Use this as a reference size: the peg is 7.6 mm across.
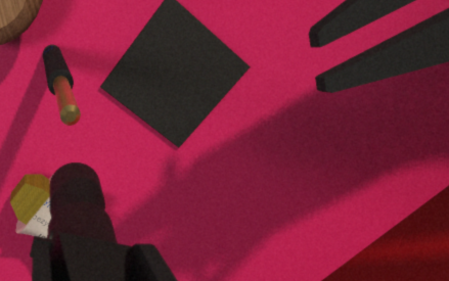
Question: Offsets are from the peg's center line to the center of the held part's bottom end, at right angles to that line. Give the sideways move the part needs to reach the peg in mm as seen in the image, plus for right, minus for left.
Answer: +4.6 mm
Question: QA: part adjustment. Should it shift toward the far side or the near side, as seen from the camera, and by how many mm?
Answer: Near side, 14.5 mm
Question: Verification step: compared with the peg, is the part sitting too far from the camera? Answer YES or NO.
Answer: YES
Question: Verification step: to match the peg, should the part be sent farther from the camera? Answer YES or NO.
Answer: NO
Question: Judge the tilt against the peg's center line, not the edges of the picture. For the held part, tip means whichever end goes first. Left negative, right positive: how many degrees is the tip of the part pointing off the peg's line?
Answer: 2°
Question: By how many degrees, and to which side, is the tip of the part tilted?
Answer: 2° to the right
